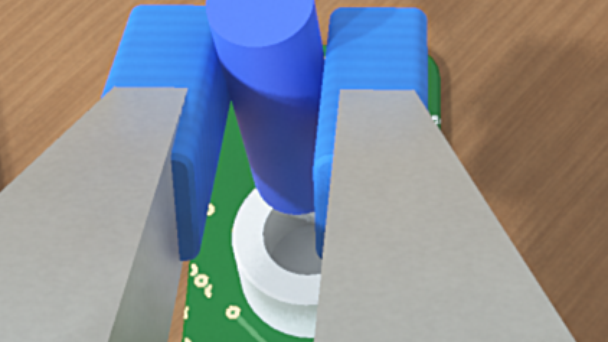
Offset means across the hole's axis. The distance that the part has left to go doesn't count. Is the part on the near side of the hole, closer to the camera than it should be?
Yes
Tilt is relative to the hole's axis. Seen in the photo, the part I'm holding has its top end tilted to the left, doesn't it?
Yes
